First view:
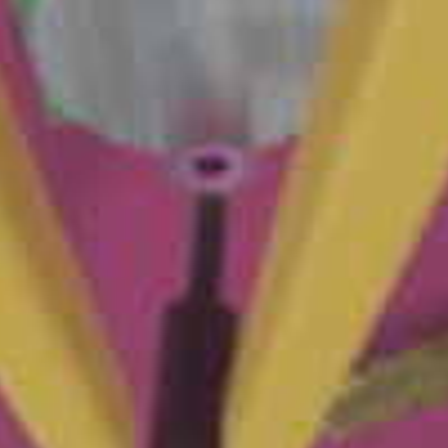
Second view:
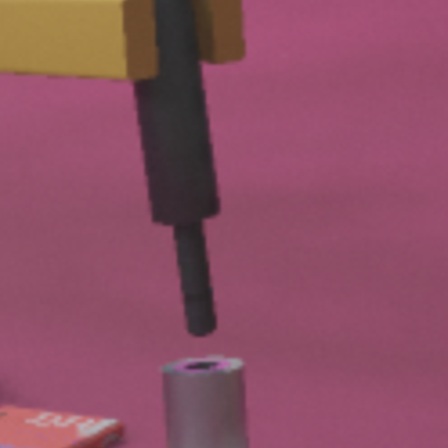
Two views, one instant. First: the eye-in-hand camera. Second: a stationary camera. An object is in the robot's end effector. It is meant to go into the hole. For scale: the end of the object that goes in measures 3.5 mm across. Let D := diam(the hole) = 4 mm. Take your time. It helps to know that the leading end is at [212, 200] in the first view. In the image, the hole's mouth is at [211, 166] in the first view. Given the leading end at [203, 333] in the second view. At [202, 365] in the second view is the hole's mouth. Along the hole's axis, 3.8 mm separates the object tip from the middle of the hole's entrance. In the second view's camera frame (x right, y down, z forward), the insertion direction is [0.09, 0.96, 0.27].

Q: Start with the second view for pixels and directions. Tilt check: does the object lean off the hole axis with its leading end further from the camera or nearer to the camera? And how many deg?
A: further, 4 degrees

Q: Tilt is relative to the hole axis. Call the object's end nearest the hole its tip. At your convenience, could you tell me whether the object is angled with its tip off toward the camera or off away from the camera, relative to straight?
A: Away

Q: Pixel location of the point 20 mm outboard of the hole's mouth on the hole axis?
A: [190, 193]

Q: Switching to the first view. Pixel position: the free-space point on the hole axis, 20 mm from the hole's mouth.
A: [215, 332]

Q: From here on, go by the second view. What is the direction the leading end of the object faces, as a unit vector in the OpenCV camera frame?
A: [0.16, 0.93, 0.33]

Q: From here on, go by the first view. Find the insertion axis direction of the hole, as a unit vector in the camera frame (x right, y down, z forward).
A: [-0.02, -0.93, 0.38]

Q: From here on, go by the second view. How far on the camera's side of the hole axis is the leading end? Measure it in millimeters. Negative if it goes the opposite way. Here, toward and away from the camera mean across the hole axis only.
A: 0.4

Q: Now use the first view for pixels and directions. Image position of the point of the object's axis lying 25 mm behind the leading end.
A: [192, 414]

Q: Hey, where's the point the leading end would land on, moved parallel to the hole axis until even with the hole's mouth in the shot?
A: [211, 169]

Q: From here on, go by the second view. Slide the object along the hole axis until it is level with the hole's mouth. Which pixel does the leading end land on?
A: [205, 366]

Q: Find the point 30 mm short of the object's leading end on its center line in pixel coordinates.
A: [167, 77]
